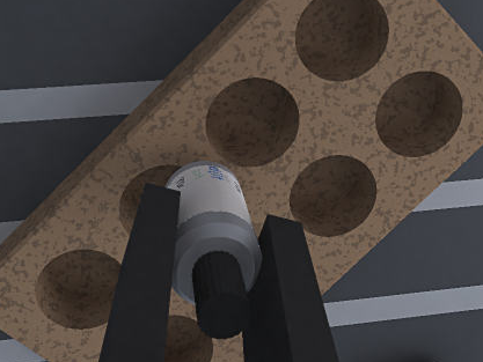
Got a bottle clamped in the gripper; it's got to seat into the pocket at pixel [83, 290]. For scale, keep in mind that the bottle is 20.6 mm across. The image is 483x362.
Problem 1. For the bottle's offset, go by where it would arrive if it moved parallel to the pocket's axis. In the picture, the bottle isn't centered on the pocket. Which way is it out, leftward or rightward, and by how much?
Rightward, 31.6 mm

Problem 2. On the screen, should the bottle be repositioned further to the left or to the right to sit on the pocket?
It should be repositioned further to the left.

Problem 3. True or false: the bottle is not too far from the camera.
True

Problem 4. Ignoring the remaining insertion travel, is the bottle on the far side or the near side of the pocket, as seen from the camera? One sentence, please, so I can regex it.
It is on the near side.
